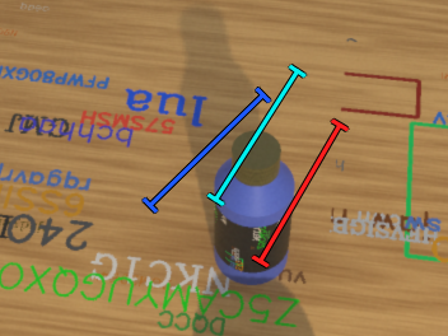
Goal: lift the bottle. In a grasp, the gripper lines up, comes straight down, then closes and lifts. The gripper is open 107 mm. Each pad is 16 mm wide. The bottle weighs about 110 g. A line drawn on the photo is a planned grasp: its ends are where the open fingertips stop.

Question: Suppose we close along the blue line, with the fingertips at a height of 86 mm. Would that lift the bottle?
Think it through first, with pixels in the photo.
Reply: Open fingertips: (150, 205) and (263, 95)
Way in: clear.
Between the pads: nothing. They close 8 mm to the side of it.
Answer: No
